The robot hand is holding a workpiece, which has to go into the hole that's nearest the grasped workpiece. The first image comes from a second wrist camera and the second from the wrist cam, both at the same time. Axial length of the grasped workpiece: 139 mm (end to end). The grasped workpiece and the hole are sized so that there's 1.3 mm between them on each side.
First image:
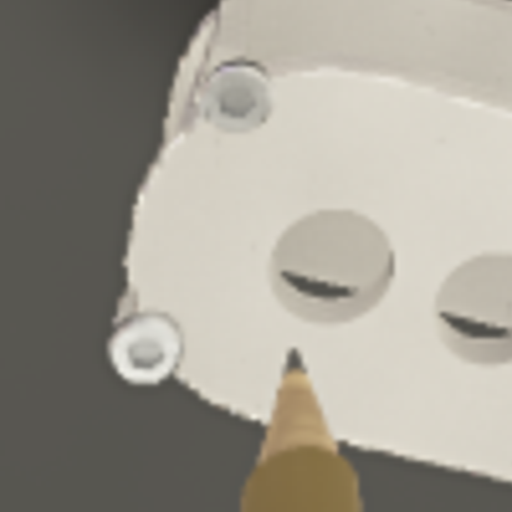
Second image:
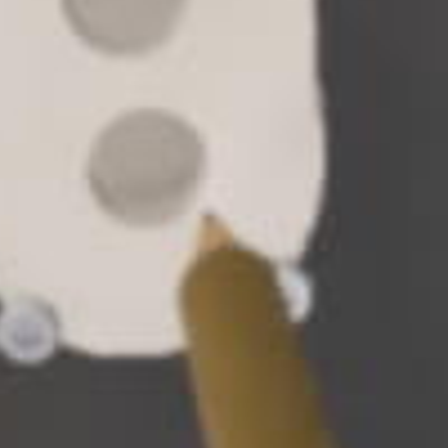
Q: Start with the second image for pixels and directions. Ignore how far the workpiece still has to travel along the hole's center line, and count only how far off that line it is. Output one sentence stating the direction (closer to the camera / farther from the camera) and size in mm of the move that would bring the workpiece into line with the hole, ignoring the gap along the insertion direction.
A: Move it 1.8 mm closer to the camera.

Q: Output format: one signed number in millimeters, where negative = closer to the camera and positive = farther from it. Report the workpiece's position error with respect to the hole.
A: 1.8

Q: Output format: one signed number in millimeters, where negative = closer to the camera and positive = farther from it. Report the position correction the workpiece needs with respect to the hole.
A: -1.8

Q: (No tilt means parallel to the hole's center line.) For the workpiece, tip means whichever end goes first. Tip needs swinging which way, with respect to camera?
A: Toward the camera.

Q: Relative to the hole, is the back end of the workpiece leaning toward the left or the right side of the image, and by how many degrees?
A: Toward the right side, 2 degrees

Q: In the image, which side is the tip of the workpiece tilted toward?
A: Left

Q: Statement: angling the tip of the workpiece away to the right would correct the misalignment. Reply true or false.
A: true

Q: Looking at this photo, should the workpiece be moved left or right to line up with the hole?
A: It should be moved left.

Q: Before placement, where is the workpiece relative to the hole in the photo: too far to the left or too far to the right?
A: It's too far to the right.

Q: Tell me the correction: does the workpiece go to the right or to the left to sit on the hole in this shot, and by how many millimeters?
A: To the left, 5.2 millimeters
